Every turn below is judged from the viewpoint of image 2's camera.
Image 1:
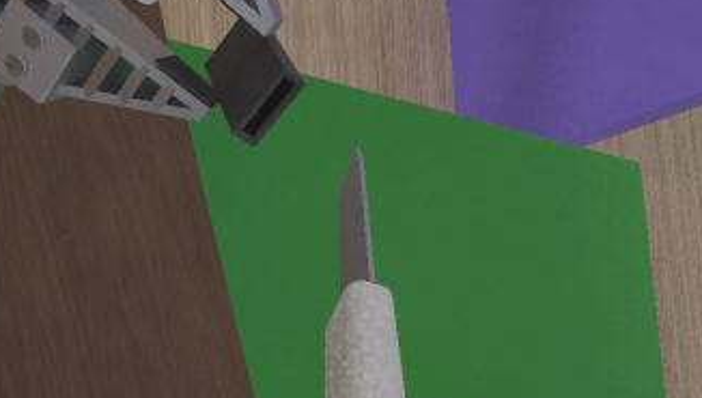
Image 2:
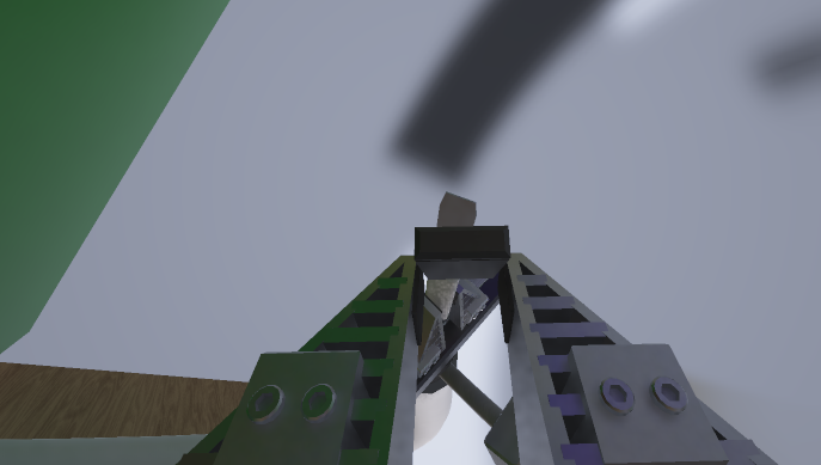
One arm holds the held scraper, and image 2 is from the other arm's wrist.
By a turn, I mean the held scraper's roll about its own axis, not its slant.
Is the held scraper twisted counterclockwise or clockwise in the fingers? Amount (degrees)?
23° counterclockwise
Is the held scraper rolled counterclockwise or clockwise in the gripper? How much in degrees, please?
23° counterclockwise
